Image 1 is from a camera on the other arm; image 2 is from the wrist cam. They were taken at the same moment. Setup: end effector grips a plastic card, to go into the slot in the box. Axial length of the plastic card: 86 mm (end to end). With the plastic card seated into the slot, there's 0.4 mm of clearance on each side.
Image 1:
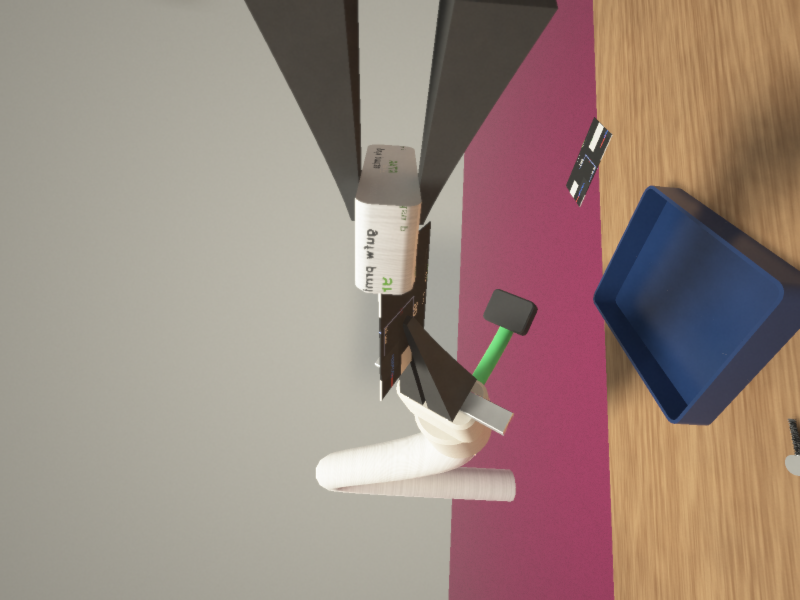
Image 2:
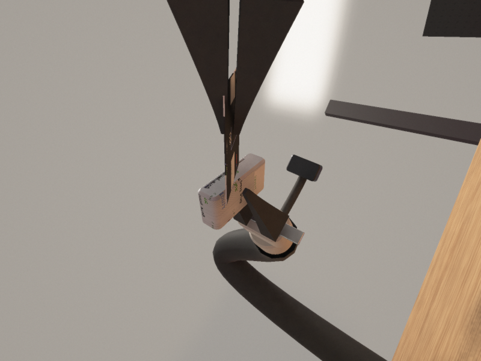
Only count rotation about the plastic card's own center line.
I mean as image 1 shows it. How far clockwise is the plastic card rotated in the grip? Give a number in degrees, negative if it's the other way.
-10
